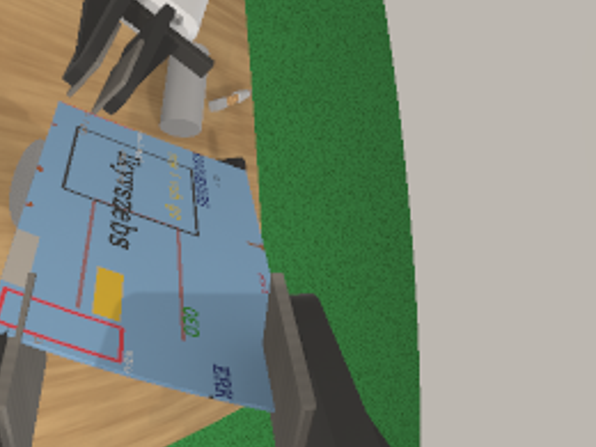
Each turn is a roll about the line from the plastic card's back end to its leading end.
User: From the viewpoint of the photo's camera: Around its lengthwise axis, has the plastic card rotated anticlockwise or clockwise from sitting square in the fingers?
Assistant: Clockwise

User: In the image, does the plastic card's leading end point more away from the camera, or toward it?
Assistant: Away

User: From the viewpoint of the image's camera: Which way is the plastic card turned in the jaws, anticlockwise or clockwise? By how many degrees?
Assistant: Clockwise, 23 deg

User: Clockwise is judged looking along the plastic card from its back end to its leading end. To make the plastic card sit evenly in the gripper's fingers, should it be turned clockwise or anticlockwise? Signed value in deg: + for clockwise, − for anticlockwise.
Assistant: -23

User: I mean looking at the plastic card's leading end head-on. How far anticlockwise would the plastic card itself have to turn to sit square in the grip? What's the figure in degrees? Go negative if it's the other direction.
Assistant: -23
